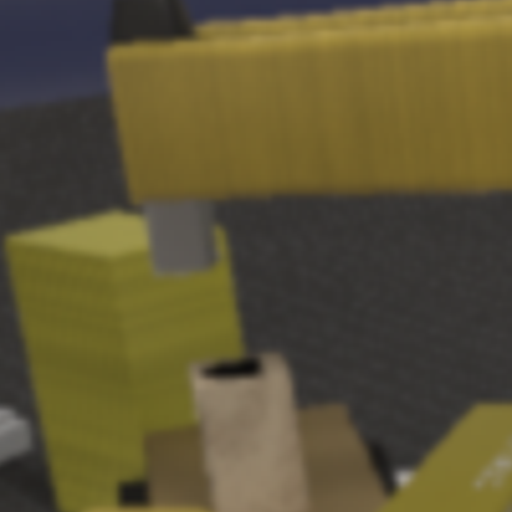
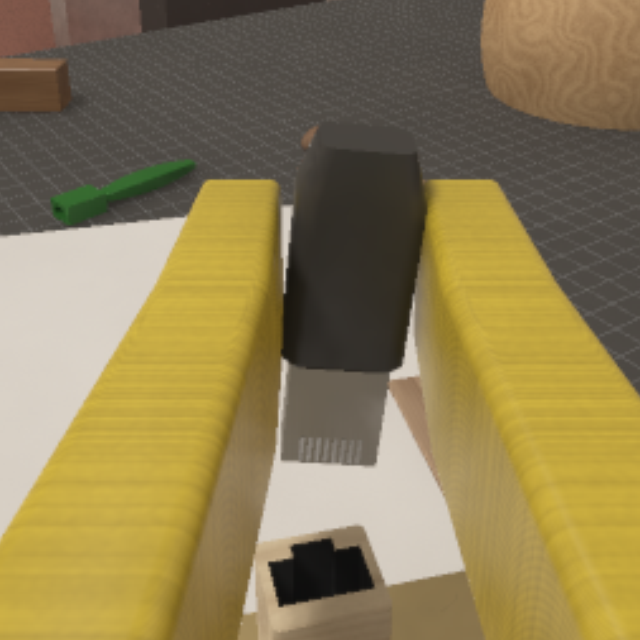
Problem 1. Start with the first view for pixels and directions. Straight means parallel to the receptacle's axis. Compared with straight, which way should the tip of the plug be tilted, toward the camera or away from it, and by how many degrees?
Away from the camera, 6°

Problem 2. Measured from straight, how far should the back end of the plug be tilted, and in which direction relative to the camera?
6°, toward the camera

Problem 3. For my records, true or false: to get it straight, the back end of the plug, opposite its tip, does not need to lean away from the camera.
True

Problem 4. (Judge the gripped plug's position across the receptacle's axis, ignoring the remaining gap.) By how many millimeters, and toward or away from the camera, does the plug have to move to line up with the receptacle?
2 mm toward the camera.

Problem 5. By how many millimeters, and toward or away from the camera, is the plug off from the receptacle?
2 mm away from the camera.

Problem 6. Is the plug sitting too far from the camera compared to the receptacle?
Yes

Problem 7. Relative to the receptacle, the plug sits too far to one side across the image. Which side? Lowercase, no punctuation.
left

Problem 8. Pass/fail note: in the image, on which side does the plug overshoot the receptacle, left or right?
Left
